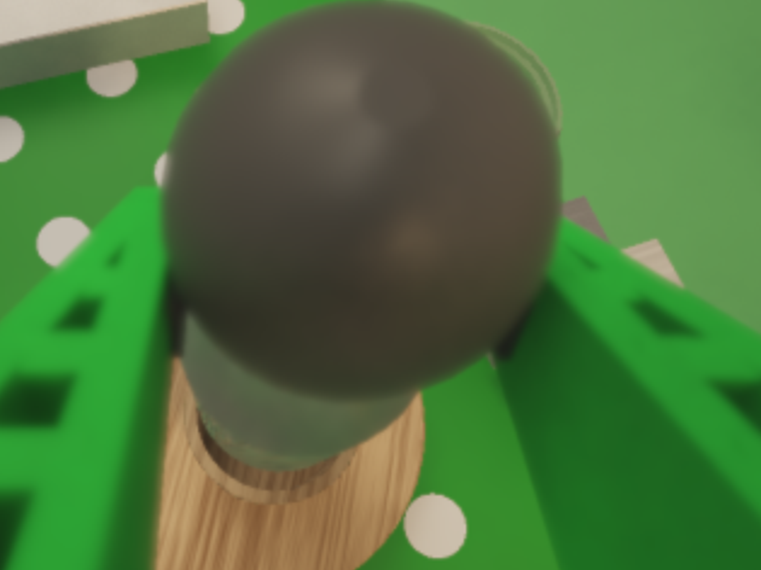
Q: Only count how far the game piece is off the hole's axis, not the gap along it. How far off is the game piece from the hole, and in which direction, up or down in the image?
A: 1 mm up
